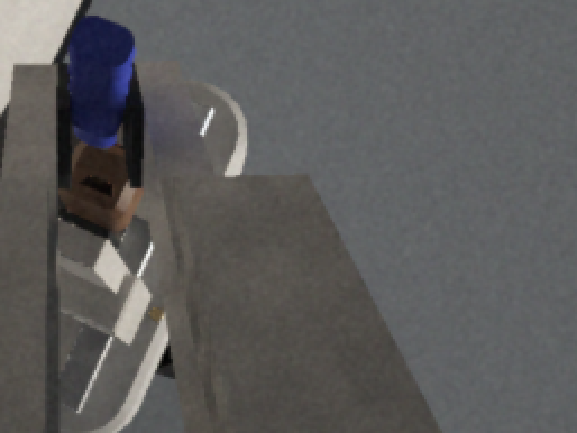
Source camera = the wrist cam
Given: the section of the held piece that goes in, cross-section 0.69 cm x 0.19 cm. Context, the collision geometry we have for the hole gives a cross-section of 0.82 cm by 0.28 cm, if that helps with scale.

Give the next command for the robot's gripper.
Swing the held piece's tail end 7 degrees to the left, pivoting on its tip. Turn it 2 degrees clockwise, as seen from its tail end. Move the held piece 1.5 mm to the left and 3.4 mm toward the bottom of the picture. Then guide it straight in.
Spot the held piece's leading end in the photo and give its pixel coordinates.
(93,141)
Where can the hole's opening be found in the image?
(98,184)
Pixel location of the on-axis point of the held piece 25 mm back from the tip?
(96,110)
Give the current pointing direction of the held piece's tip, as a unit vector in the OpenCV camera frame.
[0.02, 0.28, 0.96]
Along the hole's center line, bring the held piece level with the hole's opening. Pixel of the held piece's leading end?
(104,170)
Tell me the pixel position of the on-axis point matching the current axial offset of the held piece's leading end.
(87,157)
